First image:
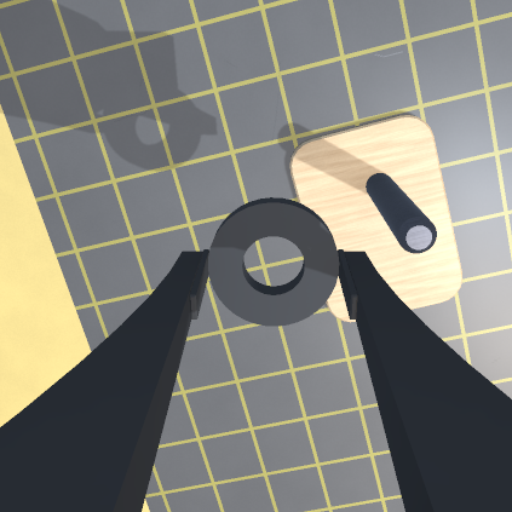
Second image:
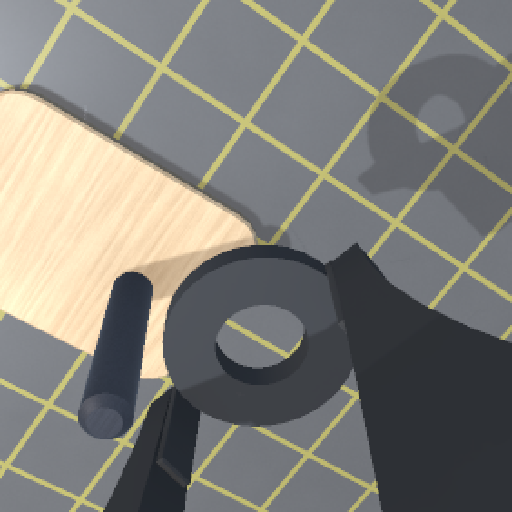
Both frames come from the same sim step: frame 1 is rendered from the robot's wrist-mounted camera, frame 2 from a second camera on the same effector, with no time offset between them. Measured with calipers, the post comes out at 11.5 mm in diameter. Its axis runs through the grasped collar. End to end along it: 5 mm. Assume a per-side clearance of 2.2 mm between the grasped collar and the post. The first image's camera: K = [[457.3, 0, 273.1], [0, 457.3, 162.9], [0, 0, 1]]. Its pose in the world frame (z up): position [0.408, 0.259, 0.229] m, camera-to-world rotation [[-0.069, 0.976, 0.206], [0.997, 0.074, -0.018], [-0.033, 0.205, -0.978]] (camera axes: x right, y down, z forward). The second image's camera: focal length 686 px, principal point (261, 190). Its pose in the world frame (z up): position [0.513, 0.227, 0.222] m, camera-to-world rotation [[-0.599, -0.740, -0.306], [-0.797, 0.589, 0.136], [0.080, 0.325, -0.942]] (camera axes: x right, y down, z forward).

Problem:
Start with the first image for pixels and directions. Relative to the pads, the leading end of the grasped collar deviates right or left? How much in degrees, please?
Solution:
1 degree right
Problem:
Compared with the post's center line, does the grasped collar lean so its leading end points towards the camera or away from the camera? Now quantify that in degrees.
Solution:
1 degree away
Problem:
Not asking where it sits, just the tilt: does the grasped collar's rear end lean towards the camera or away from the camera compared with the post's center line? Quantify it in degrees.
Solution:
1 degree towards
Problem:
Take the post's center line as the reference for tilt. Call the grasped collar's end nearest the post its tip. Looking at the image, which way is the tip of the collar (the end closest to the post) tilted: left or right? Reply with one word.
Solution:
left
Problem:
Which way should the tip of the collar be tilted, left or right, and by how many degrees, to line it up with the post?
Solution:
Right, 2 degrees
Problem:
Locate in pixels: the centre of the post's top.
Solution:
(419, 237)
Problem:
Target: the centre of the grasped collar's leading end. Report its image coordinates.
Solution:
(273, 258)
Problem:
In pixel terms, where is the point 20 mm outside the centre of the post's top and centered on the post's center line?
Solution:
(441, 267)
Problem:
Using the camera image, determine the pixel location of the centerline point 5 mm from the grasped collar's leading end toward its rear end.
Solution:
(273, 265)
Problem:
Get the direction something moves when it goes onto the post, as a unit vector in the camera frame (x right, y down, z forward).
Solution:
[0.03, -0.20, 0.98]
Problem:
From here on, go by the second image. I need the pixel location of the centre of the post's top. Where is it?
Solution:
(104, 423)
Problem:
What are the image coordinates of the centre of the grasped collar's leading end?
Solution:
(259, 329)
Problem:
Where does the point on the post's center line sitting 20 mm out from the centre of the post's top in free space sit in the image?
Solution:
(89, 495)
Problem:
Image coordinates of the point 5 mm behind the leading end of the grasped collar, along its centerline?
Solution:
(262, 345)
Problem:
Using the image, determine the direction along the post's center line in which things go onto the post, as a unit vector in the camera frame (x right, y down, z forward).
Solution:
[-0.08, -0.33, 0.94]
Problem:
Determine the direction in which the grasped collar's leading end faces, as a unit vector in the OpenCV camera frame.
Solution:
[-0.08, -0.35, 0.93]
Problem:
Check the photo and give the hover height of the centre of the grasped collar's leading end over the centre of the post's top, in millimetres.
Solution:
13
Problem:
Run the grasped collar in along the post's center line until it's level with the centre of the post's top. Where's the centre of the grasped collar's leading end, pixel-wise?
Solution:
(254, 294)
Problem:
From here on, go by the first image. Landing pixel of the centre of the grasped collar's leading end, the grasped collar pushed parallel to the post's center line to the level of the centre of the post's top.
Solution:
(275, 239)
